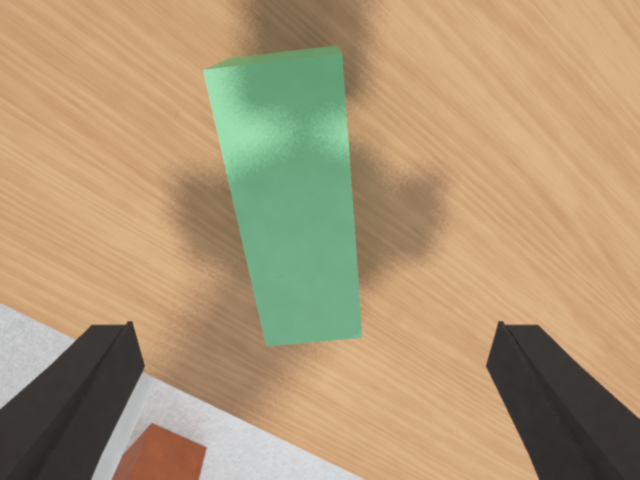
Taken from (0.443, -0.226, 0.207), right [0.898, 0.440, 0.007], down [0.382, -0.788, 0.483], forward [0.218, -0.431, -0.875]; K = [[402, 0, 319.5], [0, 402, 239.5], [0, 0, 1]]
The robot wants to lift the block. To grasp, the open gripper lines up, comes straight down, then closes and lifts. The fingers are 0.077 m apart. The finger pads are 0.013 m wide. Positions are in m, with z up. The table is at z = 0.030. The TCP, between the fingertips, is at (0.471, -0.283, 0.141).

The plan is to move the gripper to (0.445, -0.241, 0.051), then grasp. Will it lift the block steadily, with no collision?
Yes

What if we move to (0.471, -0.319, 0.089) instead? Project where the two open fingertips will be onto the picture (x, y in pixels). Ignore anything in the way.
(168, 311) and (377, 312)

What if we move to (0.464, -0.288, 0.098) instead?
(167, 251) and (413, 251)

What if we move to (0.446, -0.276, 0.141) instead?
(25, 280) and (414, 280)

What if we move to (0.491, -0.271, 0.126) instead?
(257, 295) and (565, 295)

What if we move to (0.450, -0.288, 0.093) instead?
(128, 226) and (371, 227)

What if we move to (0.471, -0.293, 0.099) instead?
(182, 273) and (421, 273)
